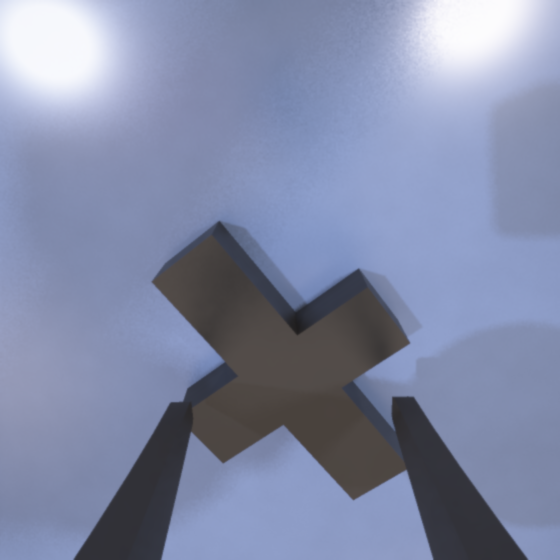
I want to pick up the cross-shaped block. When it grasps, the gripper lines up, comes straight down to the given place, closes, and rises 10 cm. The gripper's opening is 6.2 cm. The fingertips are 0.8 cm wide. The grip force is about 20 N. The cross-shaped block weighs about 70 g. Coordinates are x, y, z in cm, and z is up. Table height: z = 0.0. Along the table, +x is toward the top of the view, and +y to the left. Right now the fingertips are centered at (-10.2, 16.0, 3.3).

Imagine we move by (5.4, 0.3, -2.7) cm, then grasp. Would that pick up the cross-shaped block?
No.
